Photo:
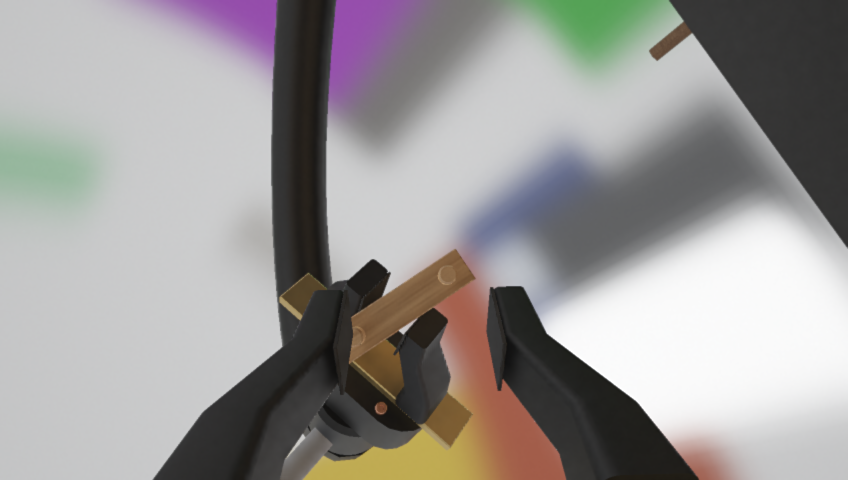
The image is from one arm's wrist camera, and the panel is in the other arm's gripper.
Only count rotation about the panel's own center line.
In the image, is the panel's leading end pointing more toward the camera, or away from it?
toward
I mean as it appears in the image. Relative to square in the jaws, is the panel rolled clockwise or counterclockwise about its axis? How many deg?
17 degrees clockwise
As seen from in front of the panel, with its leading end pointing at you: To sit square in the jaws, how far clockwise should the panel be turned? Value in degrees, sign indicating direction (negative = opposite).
-17
